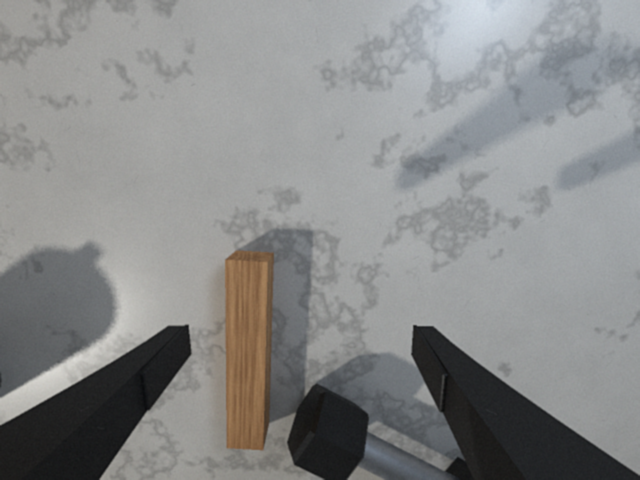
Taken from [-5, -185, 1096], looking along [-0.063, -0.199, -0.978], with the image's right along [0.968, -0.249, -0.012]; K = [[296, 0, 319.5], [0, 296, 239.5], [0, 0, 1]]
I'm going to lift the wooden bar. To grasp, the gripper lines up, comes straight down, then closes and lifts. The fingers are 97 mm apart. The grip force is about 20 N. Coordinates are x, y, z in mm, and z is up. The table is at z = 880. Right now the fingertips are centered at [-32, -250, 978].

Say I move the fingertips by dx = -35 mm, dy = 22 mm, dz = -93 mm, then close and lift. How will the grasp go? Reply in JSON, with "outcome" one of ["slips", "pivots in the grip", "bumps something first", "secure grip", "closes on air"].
{"outcome": "secure grip"}

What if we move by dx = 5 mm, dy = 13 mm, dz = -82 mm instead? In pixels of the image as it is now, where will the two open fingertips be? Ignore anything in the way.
[242, 259] and [381, 259]

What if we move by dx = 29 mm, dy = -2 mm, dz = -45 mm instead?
[272, 290] and [439, 290]
